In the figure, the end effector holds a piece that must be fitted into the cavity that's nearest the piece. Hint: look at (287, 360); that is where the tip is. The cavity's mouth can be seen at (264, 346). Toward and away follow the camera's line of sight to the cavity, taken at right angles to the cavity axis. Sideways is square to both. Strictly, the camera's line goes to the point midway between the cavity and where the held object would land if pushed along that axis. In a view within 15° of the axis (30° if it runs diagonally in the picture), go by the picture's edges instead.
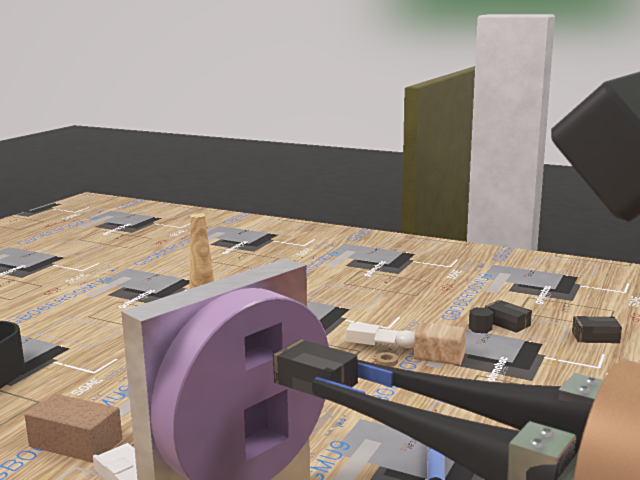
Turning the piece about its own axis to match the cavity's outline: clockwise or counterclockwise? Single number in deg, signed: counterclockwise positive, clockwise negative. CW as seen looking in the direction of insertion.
0
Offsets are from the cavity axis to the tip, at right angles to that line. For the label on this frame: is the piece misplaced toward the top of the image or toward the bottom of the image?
Bottom
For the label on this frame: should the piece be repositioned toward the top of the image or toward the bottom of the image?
Top
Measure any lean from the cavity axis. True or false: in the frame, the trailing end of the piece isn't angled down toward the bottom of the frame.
True
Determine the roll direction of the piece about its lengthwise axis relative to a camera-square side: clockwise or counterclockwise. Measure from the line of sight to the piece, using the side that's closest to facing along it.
Counterclockwise
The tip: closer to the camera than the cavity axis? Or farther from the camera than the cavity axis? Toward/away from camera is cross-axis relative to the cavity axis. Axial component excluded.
Farther
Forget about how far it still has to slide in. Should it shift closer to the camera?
Yes
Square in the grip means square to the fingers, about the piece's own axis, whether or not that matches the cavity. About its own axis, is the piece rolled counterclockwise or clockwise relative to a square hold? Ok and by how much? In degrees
0°
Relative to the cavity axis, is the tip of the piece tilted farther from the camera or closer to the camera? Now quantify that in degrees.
5° closer
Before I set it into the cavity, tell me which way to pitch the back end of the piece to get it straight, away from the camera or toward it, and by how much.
Toward the camera by 5°
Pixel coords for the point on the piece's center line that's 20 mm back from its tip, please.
(322, 370)
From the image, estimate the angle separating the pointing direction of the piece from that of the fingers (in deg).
0
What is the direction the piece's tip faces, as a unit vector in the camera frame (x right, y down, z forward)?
[-0.80, -0.14, 0.58]
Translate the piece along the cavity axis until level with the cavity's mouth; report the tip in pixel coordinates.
(270, 352)
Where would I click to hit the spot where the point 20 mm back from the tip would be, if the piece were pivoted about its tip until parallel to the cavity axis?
(317, 374)
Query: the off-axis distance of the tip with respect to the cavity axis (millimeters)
5.7
